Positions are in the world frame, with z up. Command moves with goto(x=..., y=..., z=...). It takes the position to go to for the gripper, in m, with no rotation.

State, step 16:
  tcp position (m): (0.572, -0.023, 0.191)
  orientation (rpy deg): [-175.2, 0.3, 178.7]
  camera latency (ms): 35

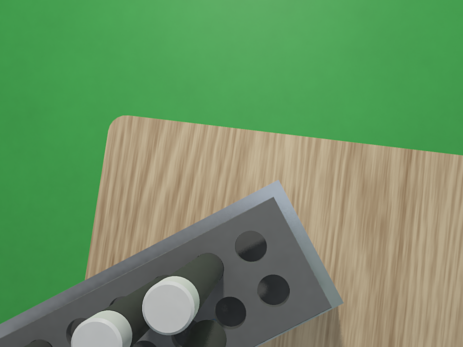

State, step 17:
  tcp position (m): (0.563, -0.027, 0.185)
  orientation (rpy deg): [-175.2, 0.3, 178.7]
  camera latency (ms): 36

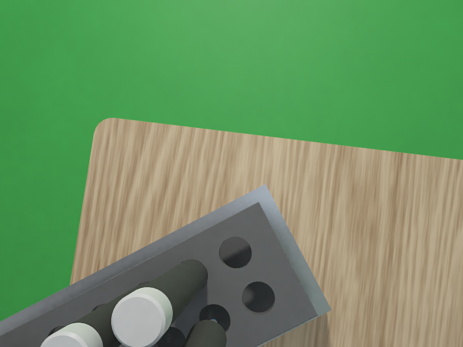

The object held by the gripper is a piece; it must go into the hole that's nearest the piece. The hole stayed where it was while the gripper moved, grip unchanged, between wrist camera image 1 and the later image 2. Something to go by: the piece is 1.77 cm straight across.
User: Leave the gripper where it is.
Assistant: goto(x=0.563, y=-0.027, z=0.185)

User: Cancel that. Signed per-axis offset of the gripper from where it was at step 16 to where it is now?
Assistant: (-0.009, -0.004, -0.006)

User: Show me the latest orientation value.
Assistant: [-175.2, 0.3, 178.7]
